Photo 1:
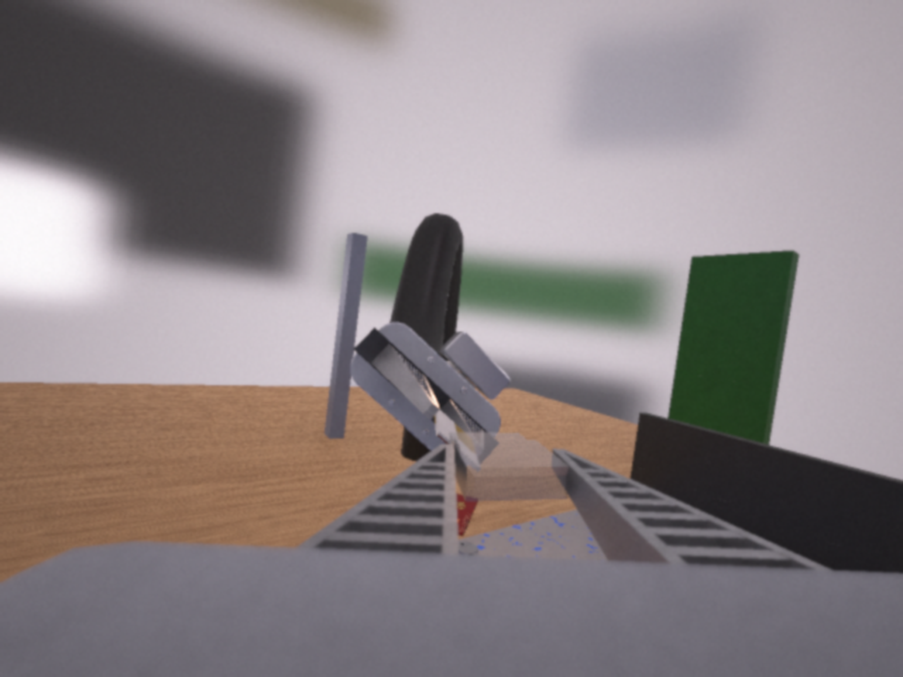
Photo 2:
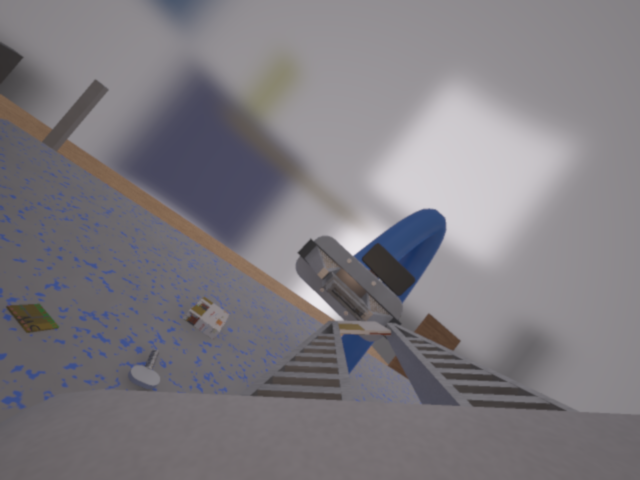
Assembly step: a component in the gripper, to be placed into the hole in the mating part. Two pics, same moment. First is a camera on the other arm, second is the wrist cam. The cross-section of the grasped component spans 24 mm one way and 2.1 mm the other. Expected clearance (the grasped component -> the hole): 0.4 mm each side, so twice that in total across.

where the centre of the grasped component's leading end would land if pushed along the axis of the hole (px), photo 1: (459, 453)
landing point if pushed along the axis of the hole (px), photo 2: (354, 321)
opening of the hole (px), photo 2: (348, 303)
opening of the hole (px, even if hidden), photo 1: (483, 440)
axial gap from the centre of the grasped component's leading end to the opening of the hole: 0.2 cm

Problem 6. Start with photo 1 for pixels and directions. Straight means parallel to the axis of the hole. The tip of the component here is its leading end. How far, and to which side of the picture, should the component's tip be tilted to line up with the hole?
4° to the right

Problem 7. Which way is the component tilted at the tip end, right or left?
Left
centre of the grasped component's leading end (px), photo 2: (354, 322)

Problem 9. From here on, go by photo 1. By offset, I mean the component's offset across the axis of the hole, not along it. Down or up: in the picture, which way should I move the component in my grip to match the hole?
up

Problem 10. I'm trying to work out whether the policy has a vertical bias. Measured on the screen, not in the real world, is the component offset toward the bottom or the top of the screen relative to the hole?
Bottom

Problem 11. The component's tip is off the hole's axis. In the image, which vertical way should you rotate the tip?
Up
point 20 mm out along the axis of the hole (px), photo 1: (473, 428)

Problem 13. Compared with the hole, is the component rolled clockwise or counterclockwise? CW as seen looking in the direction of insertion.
counterclockwise

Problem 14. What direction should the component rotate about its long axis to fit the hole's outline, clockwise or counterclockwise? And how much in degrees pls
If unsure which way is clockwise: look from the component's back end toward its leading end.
clockwise, 41 degrees
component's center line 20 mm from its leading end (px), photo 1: (454, 433)
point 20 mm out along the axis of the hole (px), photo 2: (352, 311)
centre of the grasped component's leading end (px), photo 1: (458, 452)

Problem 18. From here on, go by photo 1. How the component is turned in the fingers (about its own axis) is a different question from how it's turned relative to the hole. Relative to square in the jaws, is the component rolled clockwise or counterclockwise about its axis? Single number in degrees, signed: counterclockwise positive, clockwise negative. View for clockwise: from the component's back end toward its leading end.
0
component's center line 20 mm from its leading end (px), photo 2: (360, 328)
